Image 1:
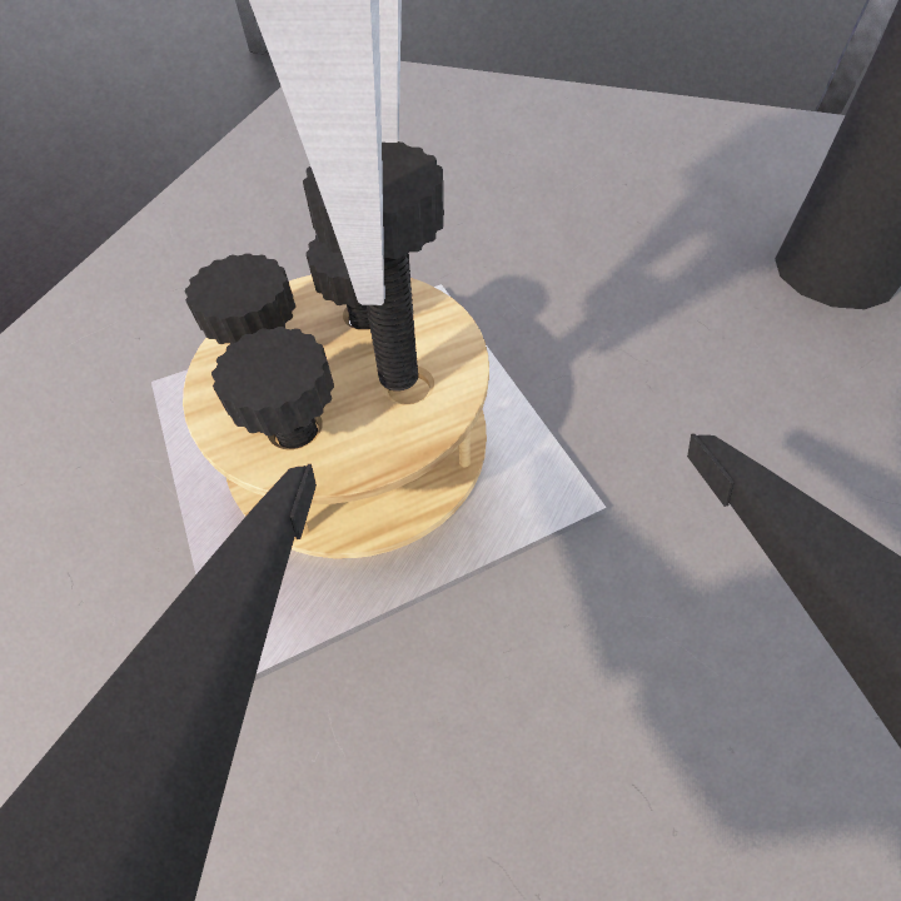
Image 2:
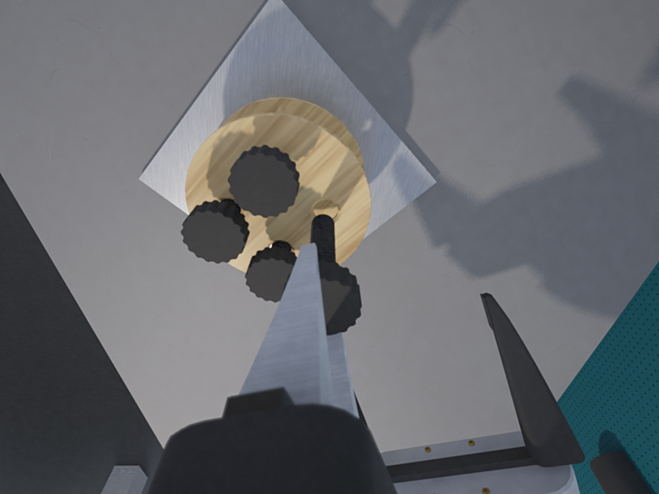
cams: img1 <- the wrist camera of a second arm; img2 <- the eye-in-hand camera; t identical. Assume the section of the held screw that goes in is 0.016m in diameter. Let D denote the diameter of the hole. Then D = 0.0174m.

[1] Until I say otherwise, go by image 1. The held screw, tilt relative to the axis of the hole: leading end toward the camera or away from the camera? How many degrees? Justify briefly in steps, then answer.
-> If it were straight, the held screw would be seen about 43° from end-on
It's seen about 43° from end-on
Its tail end leans 43 - 43 = 0°
Final answer: 0 degrees
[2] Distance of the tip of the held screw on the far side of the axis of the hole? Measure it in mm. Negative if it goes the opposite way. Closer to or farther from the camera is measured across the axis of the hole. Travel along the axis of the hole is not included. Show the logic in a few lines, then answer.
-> Image 1: leading end at [398, 376], hole at [408, 384]
Image 2: leading end at [323, 223], hole at [325, 212]
Let g be the gap along the axis, d the offset away from image 1's camera, and s the offset to the right in image 1
s ≈ -3.4 mm
In image 1 it looks 3.4 mm out along the axis: 0.66 g + 0.75 d + 0.01 s = 3.4
In image 2 it looks 7.6 mm out along the axis: 0.48 g - 0.76 d - 0.44 s = 7.6
Solving: g = 8.3 mm, d = -2.8 mm
Final answer: -2.8
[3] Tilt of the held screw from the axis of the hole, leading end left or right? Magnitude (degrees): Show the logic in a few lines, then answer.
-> Leading end at [398, 376]
50 mm back along its center line: [385, 270]
If it were straight, that would be at [382, 271]
The difference has a component of 2.7 px right
At about 3.14 px/mm, that's 2.7 / 3.14 = 0.9 mm
Its tail end leans asin(0.9 / 50) = 1° that way, so its leading end points left
Final answer: 1 degree left
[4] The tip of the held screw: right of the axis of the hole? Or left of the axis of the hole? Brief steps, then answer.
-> Leading end at [398, 376], hole at [408, 384]
Gap along the axis ≈ 8.3 mm
Pushed straight in, it lands at [400, 390]
Its miss has a component of 8.3 px left
Scale that way ≈ 2.48 px/mm
Offset = 8.3 / 2.48 = 3.3 mm
Final answer: Left
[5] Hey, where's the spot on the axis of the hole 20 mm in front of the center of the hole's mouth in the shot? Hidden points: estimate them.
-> [403, 349]
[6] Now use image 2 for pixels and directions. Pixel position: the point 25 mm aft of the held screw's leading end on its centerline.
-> [322, 243]
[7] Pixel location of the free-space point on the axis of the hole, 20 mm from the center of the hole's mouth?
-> [325, 227]
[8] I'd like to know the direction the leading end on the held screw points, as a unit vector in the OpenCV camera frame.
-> [-0.01, -0.56, 0.83]
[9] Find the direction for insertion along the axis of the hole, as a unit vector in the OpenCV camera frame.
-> [0.00, -0.57, 0.82]
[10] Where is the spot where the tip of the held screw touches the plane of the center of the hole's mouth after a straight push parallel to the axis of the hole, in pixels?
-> [323, 217]
